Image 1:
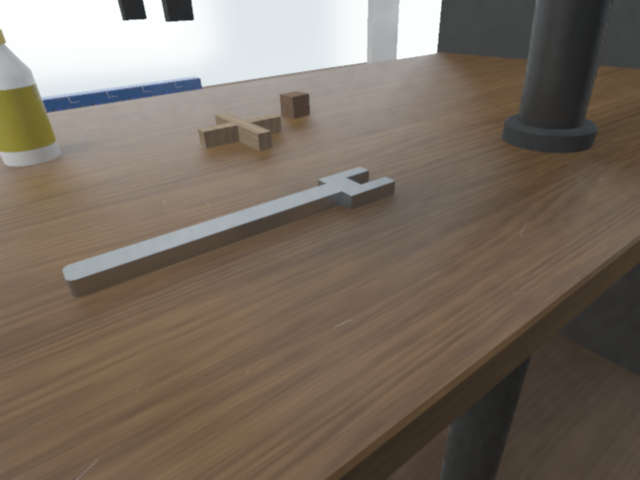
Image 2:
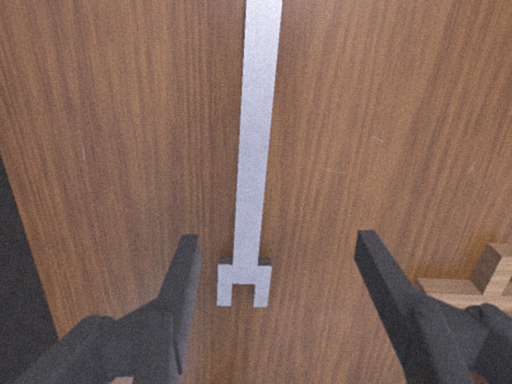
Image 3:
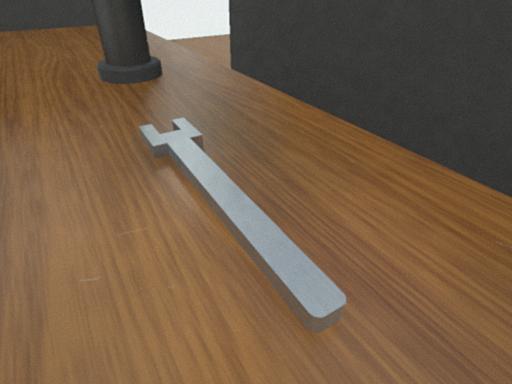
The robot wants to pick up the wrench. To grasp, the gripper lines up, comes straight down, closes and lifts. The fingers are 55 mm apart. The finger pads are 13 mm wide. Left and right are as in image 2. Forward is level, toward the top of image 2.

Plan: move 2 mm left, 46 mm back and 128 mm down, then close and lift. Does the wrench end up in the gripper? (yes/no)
yes

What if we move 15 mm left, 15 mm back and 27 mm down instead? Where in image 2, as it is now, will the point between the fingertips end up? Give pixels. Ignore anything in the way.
[238, 238]

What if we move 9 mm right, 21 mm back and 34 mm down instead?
[290, 239]

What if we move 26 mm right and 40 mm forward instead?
[368, 138]

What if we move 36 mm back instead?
[275, 319]

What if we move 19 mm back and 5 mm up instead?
[277, 296]

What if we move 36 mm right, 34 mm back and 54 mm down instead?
[333, 237]

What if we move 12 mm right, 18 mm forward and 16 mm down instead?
[307, 181]

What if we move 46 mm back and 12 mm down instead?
[272, 313]
